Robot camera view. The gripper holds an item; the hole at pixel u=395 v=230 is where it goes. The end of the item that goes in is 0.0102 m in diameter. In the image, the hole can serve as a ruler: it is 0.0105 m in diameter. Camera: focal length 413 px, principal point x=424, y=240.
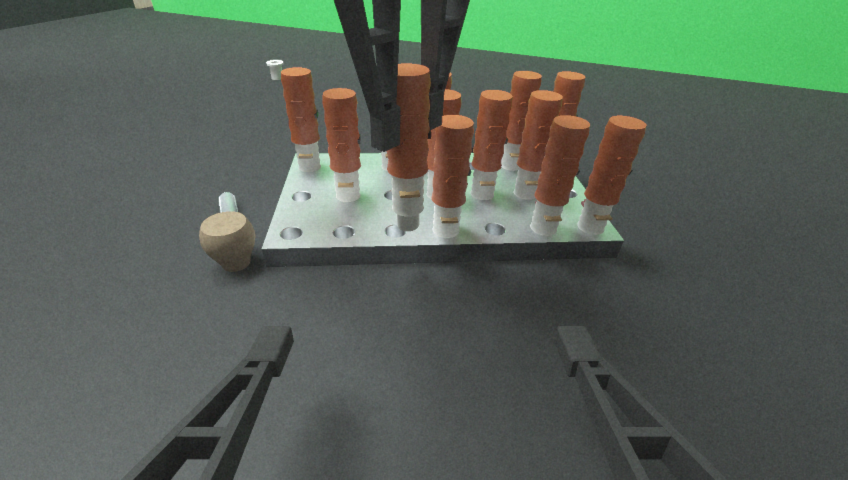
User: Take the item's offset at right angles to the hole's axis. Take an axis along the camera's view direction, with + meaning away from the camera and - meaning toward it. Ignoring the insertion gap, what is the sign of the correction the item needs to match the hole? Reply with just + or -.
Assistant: +

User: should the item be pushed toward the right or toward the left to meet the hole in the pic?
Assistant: toward the left
